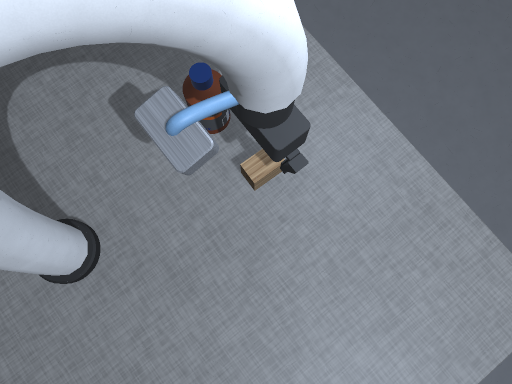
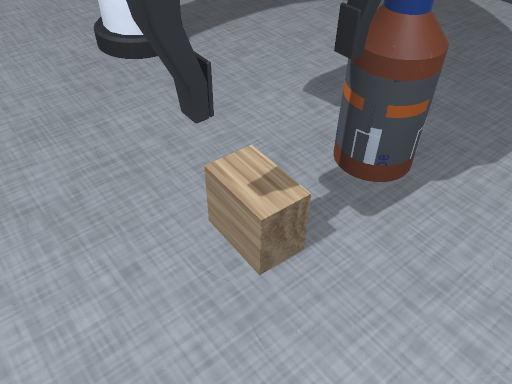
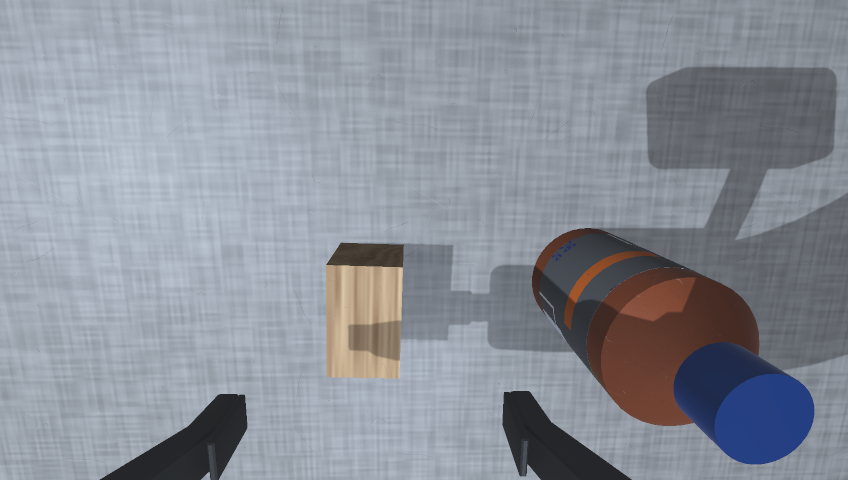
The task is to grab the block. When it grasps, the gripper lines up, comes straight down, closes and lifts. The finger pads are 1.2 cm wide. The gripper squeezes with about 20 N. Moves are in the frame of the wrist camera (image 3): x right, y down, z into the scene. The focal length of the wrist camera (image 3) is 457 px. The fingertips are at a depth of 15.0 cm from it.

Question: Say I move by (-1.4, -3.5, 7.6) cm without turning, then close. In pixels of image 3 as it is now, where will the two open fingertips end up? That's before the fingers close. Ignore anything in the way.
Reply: (277, 281) and (447, 281)

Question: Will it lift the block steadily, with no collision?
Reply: Yes
